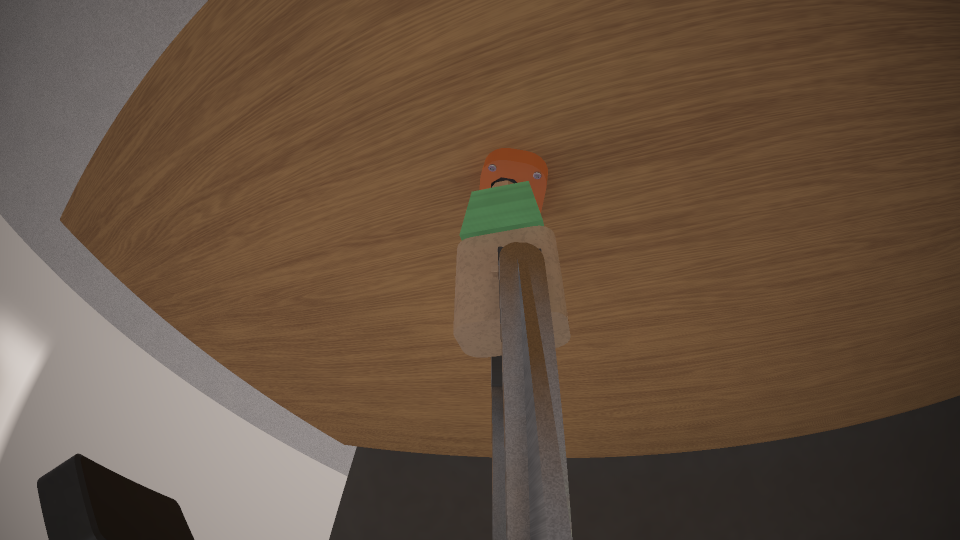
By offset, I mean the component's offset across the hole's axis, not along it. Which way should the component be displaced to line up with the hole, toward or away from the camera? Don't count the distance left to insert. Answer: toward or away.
away
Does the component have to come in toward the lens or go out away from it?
out
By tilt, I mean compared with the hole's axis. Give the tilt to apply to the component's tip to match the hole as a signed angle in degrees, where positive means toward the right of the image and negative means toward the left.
+10°
